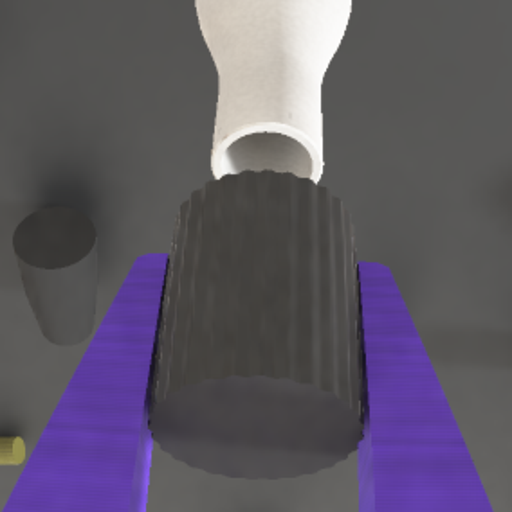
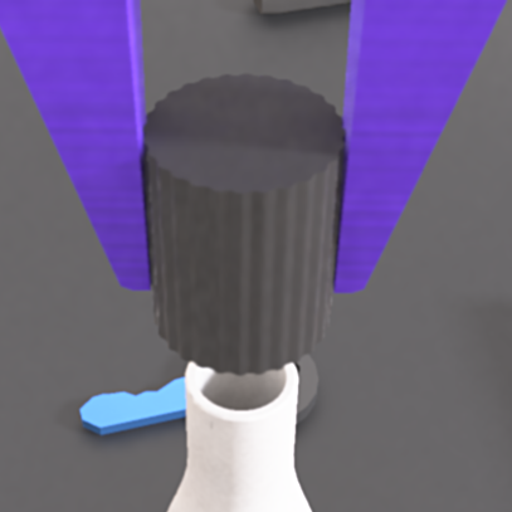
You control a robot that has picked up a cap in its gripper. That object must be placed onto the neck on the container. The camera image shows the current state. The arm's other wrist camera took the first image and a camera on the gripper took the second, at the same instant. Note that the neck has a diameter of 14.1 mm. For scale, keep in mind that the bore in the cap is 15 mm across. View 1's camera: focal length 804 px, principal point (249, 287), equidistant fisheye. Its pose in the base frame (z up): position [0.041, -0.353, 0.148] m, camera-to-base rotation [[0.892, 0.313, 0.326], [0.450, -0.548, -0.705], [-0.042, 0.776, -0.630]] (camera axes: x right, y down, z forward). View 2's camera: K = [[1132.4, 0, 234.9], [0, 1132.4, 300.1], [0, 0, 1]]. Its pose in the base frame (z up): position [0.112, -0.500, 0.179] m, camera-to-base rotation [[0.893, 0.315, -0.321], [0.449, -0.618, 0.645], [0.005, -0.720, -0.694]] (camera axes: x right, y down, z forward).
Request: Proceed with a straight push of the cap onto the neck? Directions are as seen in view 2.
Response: Yes. It's lined up and straight, so guide it straight on.
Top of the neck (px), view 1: (266, 166)
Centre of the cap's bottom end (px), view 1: (264, 235)
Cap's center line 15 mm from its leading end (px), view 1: (259, 341)
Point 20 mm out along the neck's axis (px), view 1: (261, 290)
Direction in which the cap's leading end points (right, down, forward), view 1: [0.04, -0.78, 0.63]
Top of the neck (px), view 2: (241, 376)
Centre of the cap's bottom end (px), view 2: (241, 310)
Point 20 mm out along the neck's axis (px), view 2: (242, 257)
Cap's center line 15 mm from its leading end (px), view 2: (243, 212)
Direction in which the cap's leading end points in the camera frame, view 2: [0.00, 0.72, 0.69]
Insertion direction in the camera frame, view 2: [0.00, 0.72, 0.69]
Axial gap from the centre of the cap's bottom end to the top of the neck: 12 mm
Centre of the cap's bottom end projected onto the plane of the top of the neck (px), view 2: (241, 377)
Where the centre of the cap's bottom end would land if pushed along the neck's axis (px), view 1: (266, 167)

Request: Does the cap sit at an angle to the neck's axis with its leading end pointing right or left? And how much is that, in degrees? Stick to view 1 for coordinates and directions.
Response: 0°
